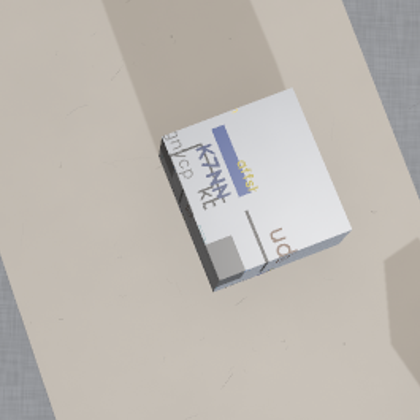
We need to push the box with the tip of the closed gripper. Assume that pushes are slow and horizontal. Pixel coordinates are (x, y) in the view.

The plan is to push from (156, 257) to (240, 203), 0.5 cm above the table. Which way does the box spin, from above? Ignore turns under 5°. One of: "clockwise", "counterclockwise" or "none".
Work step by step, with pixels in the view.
In the view, it goes mostly right.
The center of mass is at (252, 191). Projected to the push's height, it's at (248, 198).
The push's line passes through the center of mass.
Pushing right, through the center of mass, slides it with almost no turn.
Answer: none
